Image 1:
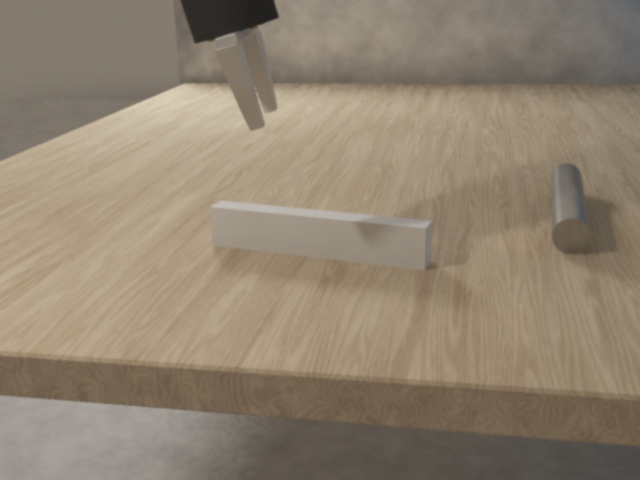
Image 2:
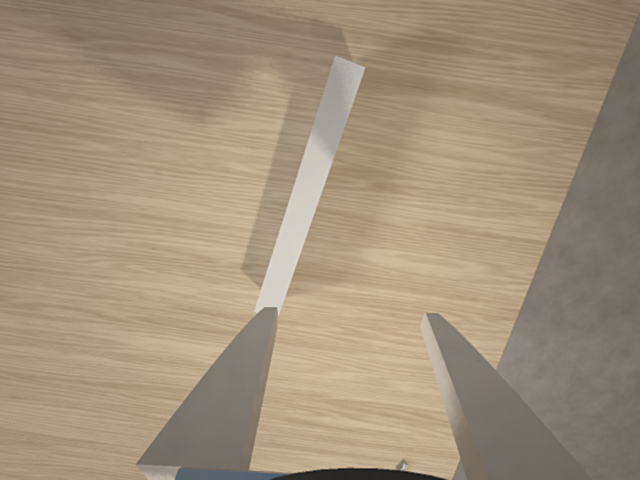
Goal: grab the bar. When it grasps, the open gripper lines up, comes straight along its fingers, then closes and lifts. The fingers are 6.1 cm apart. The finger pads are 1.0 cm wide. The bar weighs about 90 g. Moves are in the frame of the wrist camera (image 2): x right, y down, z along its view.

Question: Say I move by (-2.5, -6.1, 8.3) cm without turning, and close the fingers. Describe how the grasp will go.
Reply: It's held firmly, and lifts cleanly.

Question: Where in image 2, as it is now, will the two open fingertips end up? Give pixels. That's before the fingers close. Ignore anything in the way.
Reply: (260, 198) and (345, 200)
